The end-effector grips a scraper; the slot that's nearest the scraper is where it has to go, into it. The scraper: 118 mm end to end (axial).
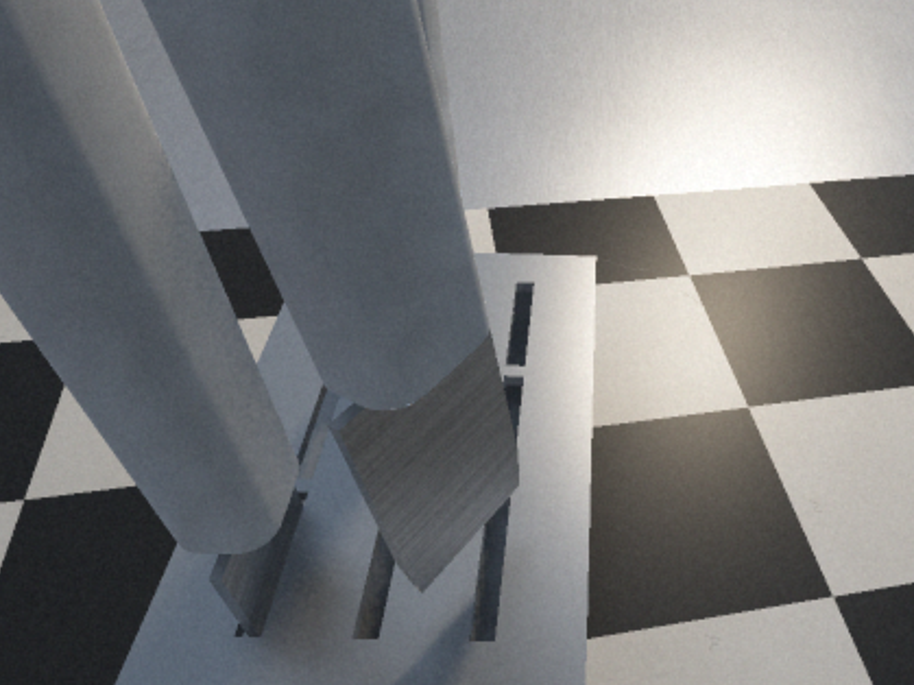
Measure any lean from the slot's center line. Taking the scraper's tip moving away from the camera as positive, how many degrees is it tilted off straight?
-2°

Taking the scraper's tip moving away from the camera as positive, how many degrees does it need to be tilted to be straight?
2°

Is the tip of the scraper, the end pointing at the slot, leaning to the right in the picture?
Yes

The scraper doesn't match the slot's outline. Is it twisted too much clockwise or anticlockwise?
clockwise

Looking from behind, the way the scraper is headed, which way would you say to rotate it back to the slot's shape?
Counterclockwise.

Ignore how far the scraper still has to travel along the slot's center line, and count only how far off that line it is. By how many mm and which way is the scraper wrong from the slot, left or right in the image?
2 mm left

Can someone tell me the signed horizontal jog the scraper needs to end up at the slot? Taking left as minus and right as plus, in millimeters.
+2 mm

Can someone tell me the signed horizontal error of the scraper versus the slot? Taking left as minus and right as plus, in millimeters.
-2 mm
